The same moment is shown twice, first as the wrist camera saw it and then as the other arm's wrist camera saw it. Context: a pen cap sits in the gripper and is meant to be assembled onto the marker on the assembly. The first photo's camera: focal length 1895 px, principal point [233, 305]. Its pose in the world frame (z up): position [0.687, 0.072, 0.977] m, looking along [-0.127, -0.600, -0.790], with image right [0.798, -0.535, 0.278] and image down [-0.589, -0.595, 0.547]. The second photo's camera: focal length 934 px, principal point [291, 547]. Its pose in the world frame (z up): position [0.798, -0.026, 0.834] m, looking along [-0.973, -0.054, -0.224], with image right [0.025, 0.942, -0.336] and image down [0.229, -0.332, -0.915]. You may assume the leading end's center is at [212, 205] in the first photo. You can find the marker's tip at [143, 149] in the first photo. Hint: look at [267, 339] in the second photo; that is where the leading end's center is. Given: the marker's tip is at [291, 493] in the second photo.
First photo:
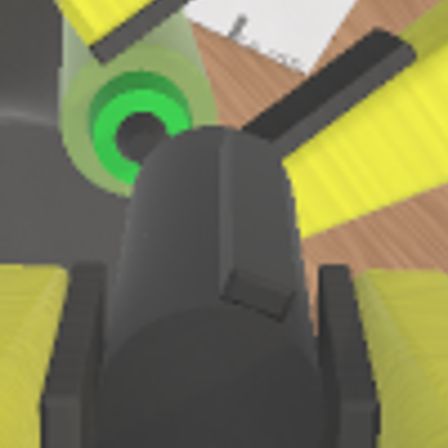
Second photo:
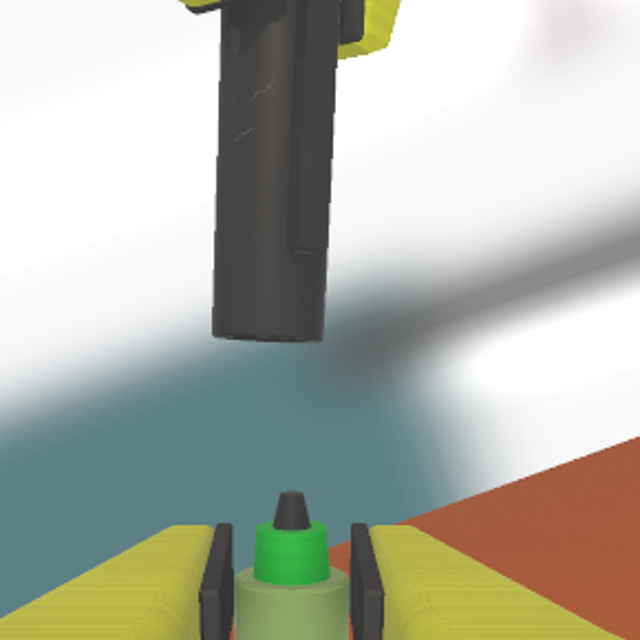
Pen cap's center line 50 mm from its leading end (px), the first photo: [210, 400]
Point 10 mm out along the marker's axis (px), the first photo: [147, 173]
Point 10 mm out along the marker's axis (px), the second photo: [291, 424]
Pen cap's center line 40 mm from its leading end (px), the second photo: [280, 21]
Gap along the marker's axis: 21.9 mm
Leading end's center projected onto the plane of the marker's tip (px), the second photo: [268, 498]
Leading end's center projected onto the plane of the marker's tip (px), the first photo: [197, 148]

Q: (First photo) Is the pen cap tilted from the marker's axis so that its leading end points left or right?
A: Right
